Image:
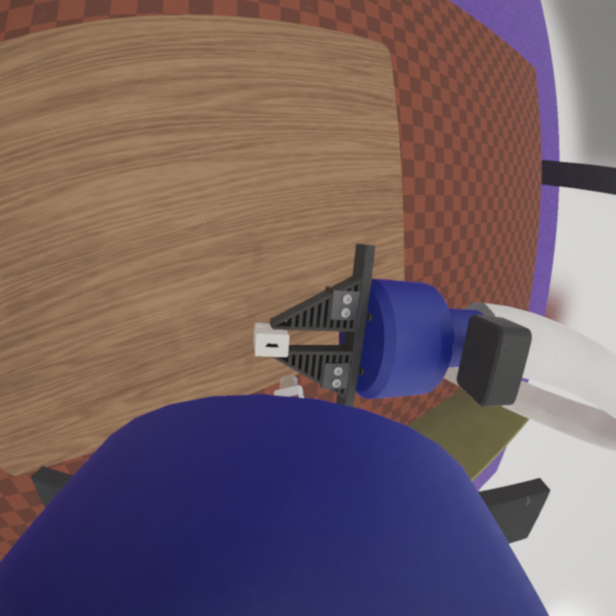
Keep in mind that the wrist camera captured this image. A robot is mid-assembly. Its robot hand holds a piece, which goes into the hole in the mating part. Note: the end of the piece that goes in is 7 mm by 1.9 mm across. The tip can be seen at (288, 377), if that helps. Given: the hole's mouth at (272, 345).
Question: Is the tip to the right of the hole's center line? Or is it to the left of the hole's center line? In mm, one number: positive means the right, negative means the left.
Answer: 2.9

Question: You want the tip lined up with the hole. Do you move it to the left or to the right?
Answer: Left

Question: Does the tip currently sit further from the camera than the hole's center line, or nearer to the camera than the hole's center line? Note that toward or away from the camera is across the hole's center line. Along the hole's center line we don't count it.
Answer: Nearer

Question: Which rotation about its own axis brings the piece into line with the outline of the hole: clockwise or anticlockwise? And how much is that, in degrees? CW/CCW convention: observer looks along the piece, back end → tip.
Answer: 19° clockwise

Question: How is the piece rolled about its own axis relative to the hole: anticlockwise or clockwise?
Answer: Anticlockwise

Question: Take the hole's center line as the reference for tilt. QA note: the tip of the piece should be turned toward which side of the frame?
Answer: Left

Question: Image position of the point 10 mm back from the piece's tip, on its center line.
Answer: (288, 388)

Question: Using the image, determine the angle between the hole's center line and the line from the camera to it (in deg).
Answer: 19

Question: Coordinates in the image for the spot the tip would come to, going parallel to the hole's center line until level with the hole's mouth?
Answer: (276, 342)
